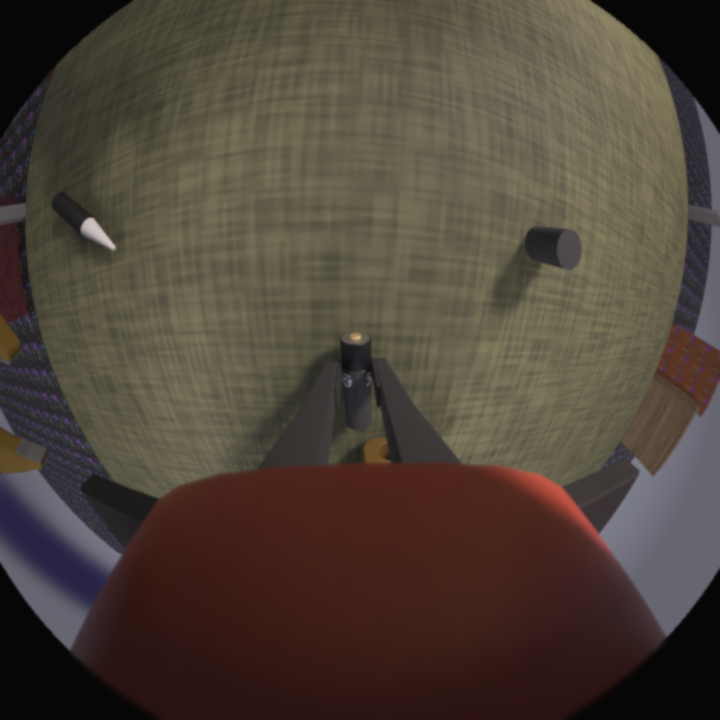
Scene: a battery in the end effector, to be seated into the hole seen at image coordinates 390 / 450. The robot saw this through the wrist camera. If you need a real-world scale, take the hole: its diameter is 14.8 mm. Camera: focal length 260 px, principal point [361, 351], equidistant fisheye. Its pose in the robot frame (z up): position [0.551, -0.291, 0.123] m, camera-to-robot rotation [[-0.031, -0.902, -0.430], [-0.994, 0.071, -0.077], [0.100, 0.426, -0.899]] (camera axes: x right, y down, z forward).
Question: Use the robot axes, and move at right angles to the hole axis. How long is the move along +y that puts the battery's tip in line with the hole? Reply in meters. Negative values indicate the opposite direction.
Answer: -0.0188
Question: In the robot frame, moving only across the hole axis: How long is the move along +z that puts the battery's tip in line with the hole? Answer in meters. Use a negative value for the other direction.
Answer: 0.0006
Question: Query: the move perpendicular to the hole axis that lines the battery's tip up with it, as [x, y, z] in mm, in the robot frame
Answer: [-0.5, -18.8, 0.6]
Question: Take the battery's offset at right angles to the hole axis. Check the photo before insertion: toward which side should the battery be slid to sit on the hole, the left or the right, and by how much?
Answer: The right, 18.7 mm
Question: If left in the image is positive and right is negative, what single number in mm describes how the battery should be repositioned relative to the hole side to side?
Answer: -18.7 mm
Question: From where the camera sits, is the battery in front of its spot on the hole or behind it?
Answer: in front
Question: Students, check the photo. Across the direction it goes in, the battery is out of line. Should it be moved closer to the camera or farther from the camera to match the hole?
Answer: Farther
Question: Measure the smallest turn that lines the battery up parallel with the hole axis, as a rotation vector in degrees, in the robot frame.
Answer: [0, 1, -1]
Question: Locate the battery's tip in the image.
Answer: [358, 422]
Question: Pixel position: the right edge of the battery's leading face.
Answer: [371, 422]
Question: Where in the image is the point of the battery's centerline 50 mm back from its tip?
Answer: [355, 337]
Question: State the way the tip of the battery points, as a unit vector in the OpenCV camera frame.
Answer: [0.02, 0.90, 0.44]
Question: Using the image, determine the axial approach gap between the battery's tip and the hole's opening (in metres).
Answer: 0.0249 m
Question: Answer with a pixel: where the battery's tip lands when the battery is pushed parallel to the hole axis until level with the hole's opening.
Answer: [359, 452]
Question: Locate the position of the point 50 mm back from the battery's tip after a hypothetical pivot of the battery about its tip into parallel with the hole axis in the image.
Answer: [357, 336]
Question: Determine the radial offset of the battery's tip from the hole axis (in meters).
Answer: 0.0188 m
